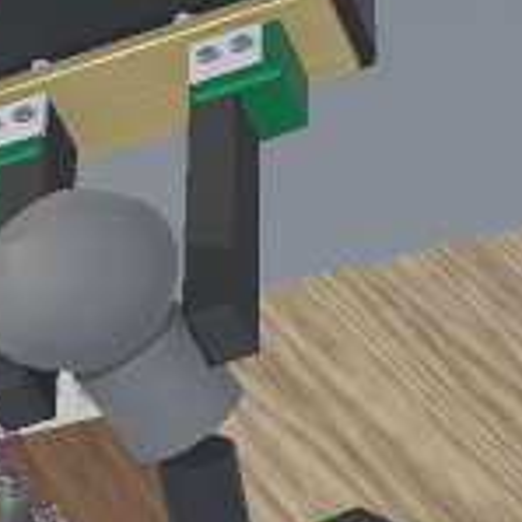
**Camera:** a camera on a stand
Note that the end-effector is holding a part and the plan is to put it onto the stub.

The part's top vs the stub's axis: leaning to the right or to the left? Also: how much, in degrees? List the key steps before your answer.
Lower end at (190, 423)
50 mm back along its center line: (38, 228)
If it were straight, that would be at (143, 191)
The difference has a component of 110.4 px to the left
At about 5.23 px/mm, that's 110.4 / 5.23 = 21.1 mm
Its top leans asin(21.1 / 50) = 25° that way, so its lower end points to the right
Answer: left, 25°
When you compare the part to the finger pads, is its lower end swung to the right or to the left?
right
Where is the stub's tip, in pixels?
(194, 451)
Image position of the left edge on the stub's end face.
(153, 458)
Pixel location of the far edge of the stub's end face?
(191, 435)
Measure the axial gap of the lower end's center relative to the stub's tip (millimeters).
5.5 mm
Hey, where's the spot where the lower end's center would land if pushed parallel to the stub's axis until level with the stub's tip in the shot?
(195, 447)
